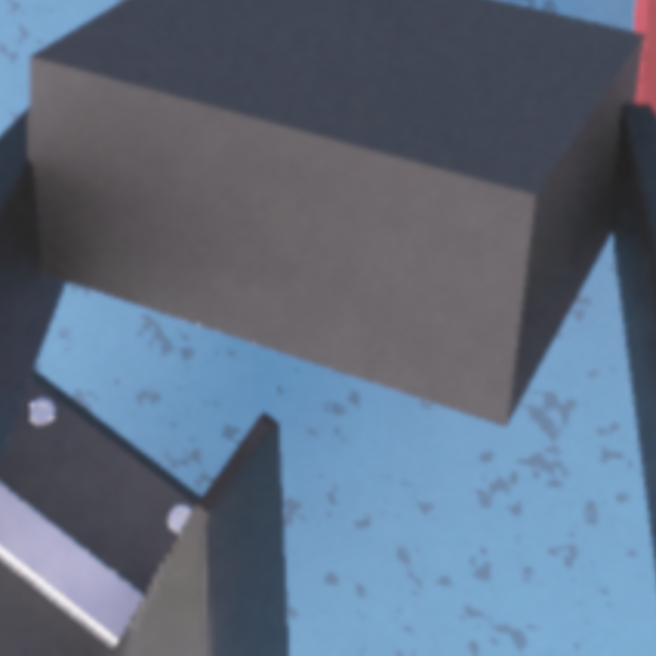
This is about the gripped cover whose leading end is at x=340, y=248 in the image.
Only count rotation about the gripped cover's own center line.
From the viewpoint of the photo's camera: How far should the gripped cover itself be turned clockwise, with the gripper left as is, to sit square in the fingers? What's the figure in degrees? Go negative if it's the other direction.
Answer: -20
